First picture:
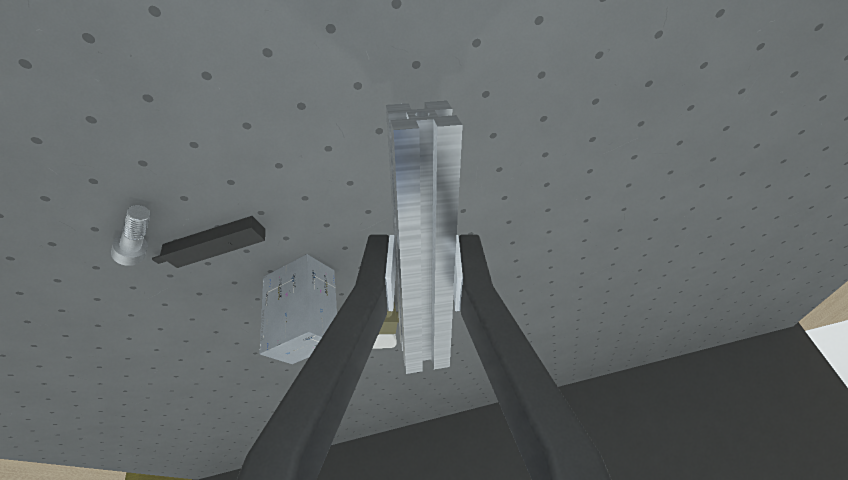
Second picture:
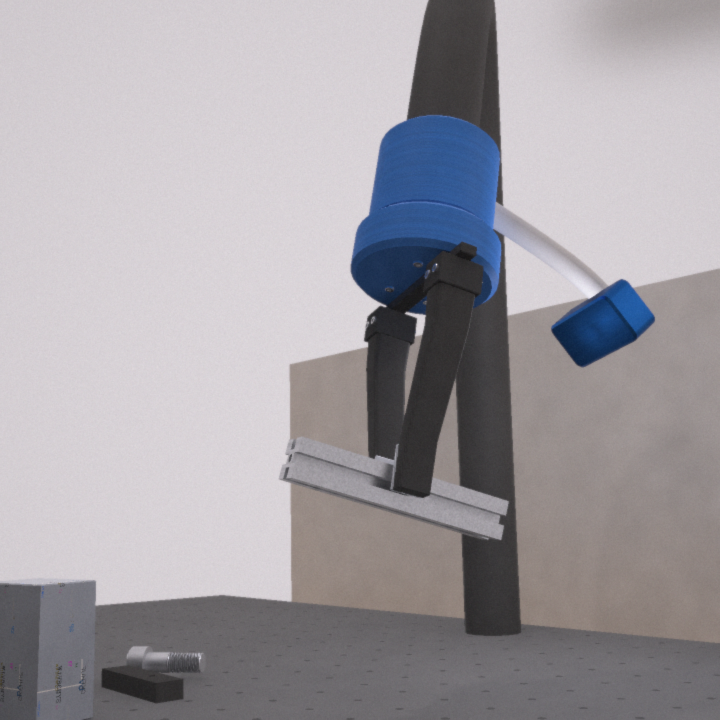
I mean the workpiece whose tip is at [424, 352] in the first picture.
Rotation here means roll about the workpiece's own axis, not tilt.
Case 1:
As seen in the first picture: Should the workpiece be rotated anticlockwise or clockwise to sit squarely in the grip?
Clockwise
